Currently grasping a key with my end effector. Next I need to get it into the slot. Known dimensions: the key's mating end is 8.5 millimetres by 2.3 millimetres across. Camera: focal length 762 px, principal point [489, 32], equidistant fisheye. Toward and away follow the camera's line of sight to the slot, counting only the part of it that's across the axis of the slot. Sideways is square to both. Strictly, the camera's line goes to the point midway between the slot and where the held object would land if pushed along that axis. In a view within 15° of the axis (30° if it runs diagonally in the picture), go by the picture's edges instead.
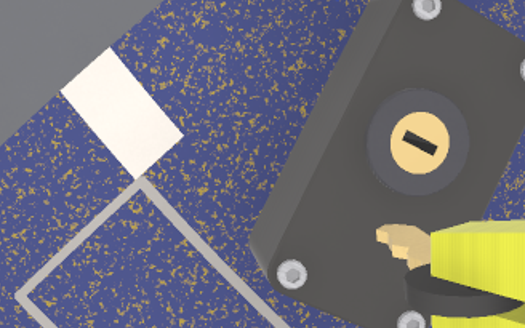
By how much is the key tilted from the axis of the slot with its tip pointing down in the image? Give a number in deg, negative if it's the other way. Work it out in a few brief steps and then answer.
Tip at [390, 230]
30 mm back along its center line: [444, 270]
If it were straight, that would be at [446, 266]
The difference has a component of 5.1 px down in the image
At about 5.97 px/mm, that's 5.1 / 5.97 = 0.9 mm
Its rear end leans asin(0.9 / 30) = 2° that way, so its tip points up in the image
Final answer: -2
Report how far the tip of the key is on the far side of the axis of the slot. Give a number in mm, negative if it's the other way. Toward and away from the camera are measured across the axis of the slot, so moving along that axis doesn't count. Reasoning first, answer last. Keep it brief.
Tip at [390, 230], slot at [420, 143]
Gap along the axis ≈ 21.7 mm
Pushed straight in, it lands at [361, 210]
Its miss has a component of 26.0 px toward the camera
Scale that way ≈ 4.12 px/mm
Offset = 26.0 / 4.12 = 6.3 mm
Final answer: -6.3
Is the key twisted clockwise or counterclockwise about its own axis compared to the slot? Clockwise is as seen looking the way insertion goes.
Counterclockwise
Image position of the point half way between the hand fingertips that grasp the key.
[446, 277]
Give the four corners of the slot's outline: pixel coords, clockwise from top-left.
[406, 129], [438, 146], [433, 156], [401, 139]
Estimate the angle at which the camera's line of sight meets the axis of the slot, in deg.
21 deg
